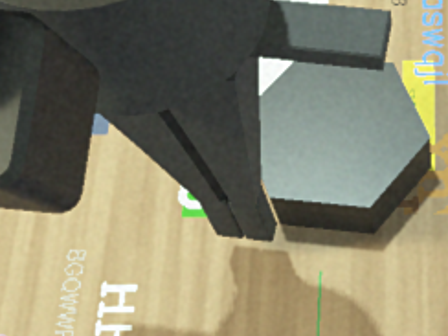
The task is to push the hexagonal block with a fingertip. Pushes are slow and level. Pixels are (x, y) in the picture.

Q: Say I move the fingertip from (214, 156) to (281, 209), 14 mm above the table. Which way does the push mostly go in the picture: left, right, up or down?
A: right

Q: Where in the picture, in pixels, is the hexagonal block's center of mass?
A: (336, 143)

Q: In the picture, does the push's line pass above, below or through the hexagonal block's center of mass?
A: Below it

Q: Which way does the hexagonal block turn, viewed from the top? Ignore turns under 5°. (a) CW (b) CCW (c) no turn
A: b
